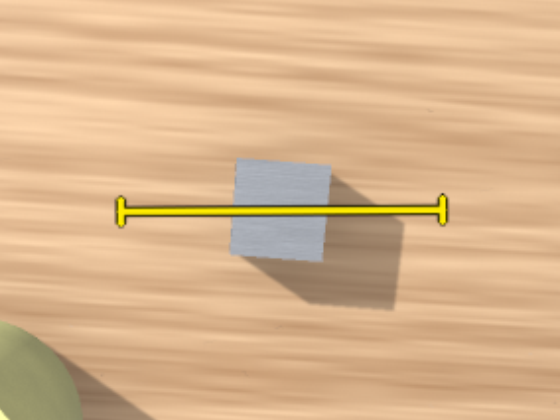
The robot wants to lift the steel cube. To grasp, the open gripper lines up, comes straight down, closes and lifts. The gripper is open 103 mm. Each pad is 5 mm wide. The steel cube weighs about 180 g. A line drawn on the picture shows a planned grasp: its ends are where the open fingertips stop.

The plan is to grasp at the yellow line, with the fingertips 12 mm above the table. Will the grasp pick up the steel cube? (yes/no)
yes
